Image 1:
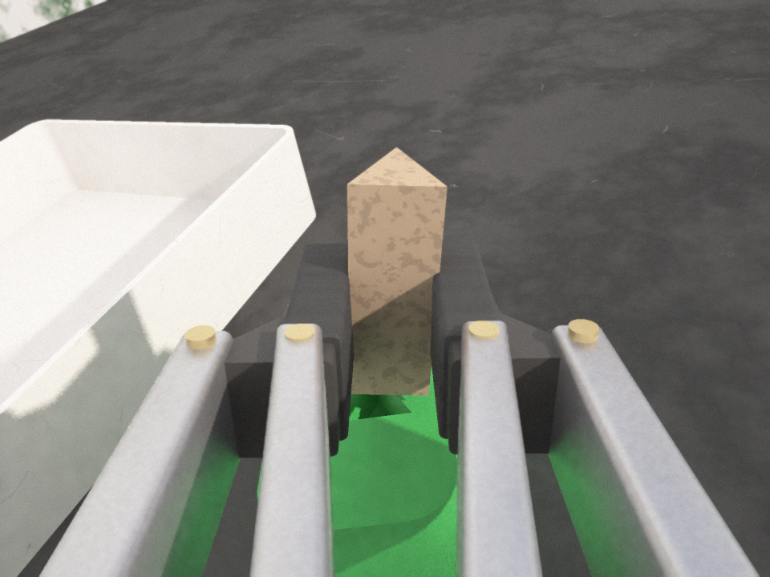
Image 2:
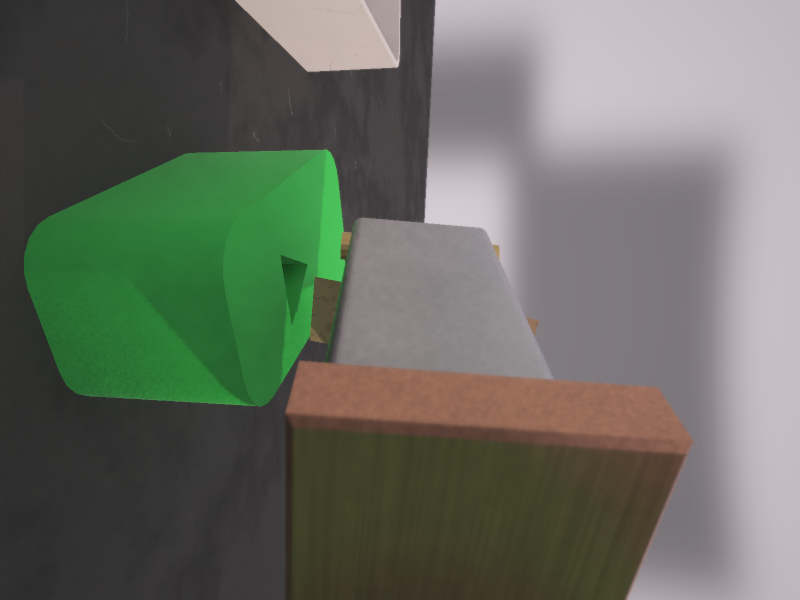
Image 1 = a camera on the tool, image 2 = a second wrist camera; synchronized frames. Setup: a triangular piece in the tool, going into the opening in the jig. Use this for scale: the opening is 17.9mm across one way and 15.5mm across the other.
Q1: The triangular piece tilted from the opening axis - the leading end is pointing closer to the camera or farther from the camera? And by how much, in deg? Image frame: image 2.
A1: 5° closer
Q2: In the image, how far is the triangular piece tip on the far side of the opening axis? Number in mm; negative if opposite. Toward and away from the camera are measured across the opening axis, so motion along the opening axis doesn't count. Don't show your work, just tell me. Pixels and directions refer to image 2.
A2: 2.9
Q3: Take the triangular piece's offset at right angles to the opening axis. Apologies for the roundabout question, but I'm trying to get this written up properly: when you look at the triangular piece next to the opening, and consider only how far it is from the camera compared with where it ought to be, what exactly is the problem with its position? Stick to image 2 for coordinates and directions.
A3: It's too far from the camera
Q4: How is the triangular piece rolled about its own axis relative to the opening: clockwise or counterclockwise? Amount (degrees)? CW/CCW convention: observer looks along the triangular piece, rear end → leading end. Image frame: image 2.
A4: 1° clockwise
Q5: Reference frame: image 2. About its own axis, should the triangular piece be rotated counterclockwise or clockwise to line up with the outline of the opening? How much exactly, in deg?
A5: 1° counterclockwise
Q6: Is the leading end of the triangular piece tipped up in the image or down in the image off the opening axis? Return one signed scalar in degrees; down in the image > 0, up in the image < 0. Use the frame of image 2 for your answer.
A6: -10
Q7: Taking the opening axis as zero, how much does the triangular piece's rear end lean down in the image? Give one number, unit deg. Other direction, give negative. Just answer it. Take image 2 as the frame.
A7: 10
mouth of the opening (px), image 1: [370, 399]
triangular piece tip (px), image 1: [389, 378]
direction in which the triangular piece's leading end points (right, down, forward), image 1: [-0.03, 0.80, 0.60]
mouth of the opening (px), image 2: [293, 282]
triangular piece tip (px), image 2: [318, 300]
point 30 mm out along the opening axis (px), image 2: [422, 284]
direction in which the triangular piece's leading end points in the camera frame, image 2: [-0.98, -0.19, 0.08]
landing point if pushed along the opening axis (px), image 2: [297, 299]
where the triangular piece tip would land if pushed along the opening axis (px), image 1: [393, 394]
